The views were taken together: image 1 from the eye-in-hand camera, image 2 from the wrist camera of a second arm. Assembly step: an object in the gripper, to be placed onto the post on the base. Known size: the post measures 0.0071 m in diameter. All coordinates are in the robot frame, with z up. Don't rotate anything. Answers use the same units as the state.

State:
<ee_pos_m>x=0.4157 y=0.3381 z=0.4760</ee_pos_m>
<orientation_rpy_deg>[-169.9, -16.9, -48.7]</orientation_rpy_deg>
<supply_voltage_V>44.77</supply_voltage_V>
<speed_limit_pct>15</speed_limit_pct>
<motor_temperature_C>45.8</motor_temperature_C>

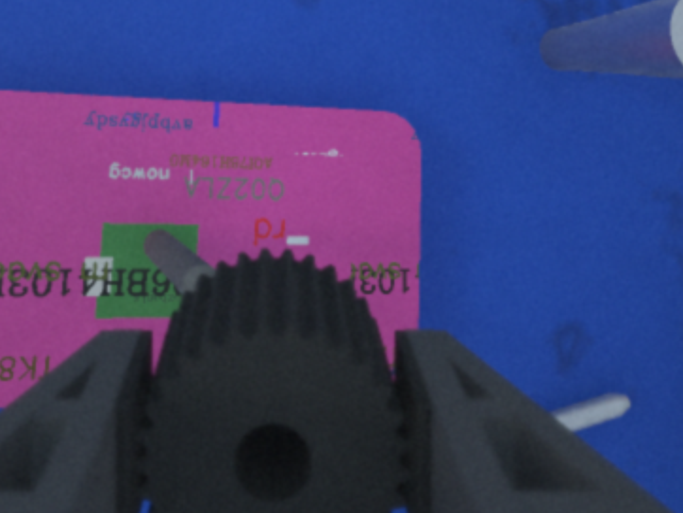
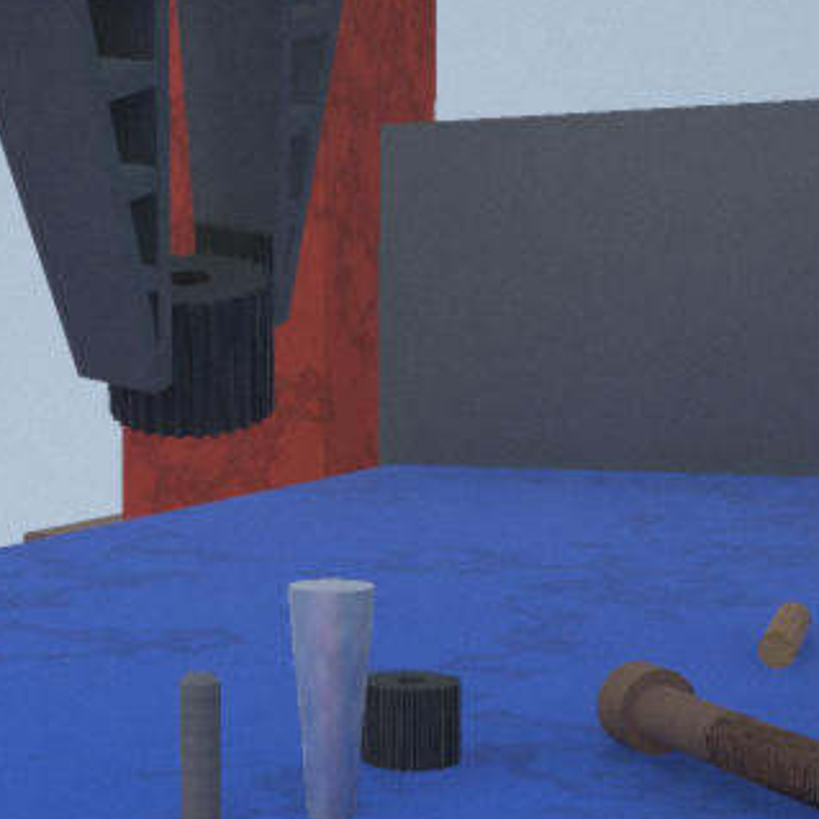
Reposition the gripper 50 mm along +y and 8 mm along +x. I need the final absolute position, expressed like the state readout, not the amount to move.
x=0.4237 y=0.3881 z=0.4760
